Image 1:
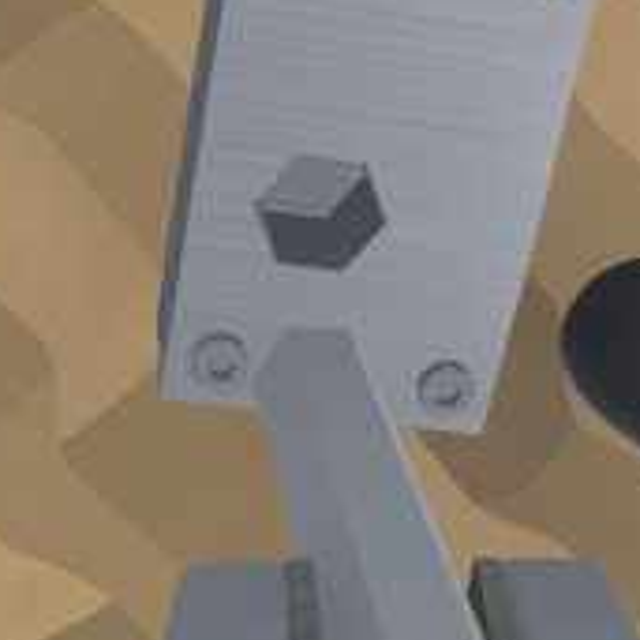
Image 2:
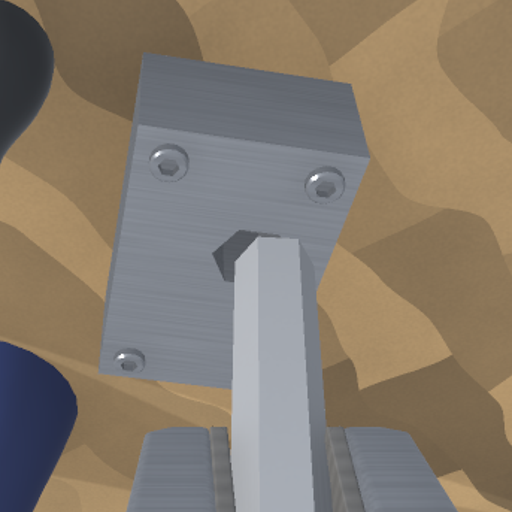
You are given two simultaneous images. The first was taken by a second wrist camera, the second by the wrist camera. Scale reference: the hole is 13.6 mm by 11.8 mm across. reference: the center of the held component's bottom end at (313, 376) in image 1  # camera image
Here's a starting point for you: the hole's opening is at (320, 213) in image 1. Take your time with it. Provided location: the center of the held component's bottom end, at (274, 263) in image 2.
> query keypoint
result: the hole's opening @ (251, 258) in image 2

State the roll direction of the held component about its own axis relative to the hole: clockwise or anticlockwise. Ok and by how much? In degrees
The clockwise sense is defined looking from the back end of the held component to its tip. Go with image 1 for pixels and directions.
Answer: 9 degrees anticlockwise
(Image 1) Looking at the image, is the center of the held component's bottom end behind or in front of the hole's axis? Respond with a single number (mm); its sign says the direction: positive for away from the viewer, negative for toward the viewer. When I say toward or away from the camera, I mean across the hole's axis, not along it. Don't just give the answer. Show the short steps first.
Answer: Image 1: tip at (313, 376), hole at (320, 213)
Image 2: tip at (274, 263), hole at (251, 258)
Let g be the gap along the axis, d the offset away from image 1's camera, and s the offset to the right in image 1
s ≈ -4.7 mm
In image 1 it looks 14.4 mm out along the axis: 0.39 g + 0.92 d + 0.04 s = 14.4
In image 2 it looks 1.1 mm out along the axis: 0.67 g - 0.74 d + 0.1 s = 1.1
Solving: g = 13.5 mm, d = 10.1 mm
So: 10.1
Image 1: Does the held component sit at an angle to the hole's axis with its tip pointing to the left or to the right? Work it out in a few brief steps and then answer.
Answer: Tip at (313, 376)
30 mm back along its center line: (377, 564)
If it were straight, that would be at (356, 565)
The difference has a component of 20.7 px to the right
At about 13.18 px/mm, that's 20.7 / 13.18 = 1.6 mm
Its back end leans asin(1.6 / 30) = 3° that way, so its tip points to the left
So: left
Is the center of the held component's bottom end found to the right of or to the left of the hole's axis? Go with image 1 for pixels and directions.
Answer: left
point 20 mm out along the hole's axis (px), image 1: (347, 300)
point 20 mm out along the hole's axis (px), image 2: (258, 346)
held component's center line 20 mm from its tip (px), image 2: (277, 365)
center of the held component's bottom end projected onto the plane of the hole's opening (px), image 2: (268, 207)
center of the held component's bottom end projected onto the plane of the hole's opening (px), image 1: (299, 314)
